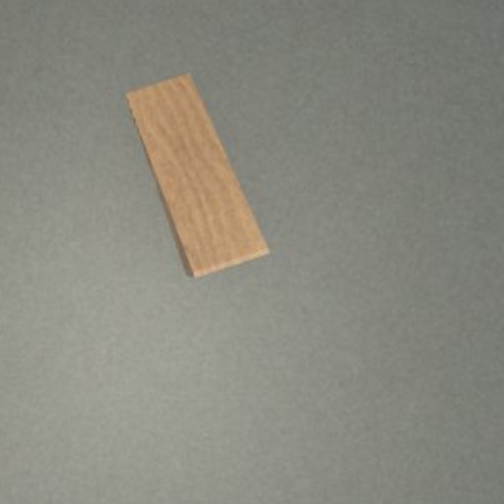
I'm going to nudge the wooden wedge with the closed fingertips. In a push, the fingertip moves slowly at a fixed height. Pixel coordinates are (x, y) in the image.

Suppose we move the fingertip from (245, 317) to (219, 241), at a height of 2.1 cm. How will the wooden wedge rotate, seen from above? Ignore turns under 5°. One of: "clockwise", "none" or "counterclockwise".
none
